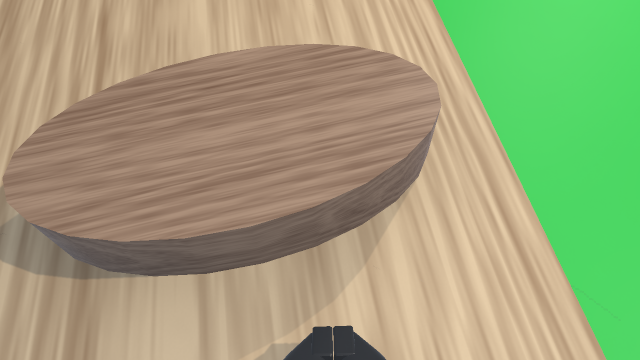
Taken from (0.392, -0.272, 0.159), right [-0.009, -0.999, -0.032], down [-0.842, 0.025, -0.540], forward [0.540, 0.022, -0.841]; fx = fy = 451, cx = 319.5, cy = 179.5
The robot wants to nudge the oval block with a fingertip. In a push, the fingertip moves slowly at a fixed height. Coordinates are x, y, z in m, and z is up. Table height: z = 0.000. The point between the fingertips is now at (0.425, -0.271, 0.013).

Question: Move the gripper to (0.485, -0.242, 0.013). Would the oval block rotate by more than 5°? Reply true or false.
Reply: false

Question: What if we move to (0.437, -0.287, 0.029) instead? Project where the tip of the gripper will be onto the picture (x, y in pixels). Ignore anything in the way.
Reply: (385, 289)
